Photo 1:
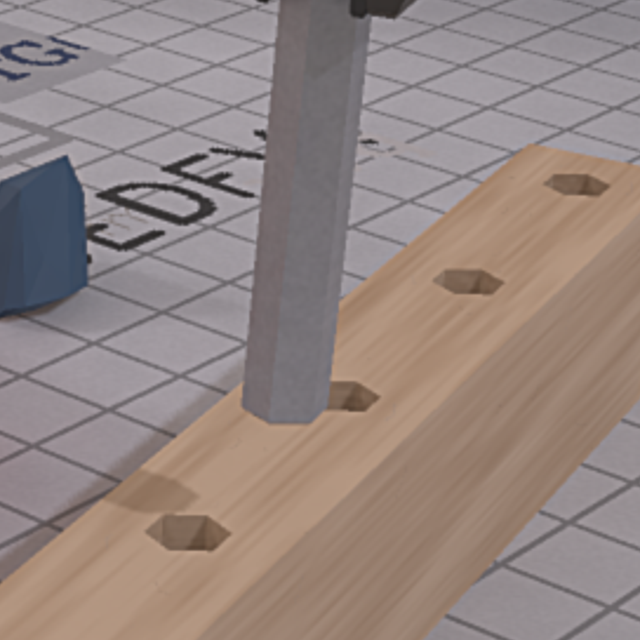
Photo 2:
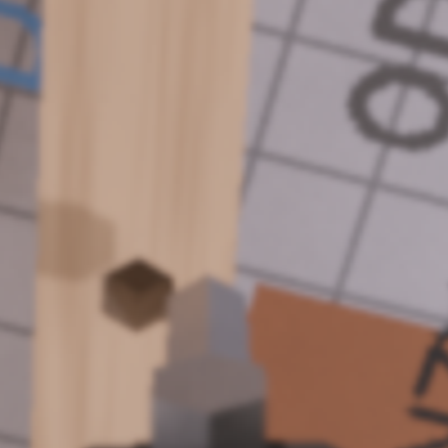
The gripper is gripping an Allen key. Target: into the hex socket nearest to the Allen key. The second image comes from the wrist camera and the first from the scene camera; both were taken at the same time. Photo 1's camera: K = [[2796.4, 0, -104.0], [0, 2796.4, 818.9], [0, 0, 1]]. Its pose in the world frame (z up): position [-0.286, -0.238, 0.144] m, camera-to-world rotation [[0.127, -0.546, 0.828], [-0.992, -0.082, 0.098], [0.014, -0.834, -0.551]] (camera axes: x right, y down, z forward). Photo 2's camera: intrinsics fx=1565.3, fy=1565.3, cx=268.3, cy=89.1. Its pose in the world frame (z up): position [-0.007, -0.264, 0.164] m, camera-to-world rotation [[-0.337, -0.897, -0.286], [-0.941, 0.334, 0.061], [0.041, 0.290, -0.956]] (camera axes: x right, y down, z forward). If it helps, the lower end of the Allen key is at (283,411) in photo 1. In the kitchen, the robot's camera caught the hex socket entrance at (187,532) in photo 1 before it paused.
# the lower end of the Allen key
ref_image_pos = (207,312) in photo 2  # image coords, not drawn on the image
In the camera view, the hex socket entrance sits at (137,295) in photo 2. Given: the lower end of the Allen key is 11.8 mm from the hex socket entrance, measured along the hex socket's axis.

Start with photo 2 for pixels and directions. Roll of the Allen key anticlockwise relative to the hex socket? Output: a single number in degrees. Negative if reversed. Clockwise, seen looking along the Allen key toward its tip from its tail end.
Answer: 3.7

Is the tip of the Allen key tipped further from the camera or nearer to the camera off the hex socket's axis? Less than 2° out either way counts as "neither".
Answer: neither

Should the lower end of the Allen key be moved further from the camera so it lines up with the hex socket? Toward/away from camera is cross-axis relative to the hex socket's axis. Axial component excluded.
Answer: yes

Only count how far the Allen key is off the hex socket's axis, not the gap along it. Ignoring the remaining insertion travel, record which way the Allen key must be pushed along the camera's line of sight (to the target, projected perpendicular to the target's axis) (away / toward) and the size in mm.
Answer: Away, 4.0 mm

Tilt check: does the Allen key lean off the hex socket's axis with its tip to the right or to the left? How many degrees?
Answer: 0.0°

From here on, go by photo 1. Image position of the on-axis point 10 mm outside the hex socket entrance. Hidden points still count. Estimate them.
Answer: (196,430)

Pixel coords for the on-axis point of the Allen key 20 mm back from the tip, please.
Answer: (306,189)

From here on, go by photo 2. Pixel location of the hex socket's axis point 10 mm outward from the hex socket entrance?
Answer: (133,342)

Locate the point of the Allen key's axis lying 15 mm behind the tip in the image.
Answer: (208,393)

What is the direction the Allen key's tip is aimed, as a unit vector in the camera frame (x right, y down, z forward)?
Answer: [-0.04, -0.28, 0.96]

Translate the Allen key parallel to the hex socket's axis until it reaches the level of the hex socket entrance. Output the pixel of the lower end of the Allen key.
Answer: (207,258)

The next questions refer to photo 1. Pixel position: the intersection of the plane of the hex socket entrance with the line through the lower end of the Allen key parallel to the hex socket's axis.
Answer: (271,532)
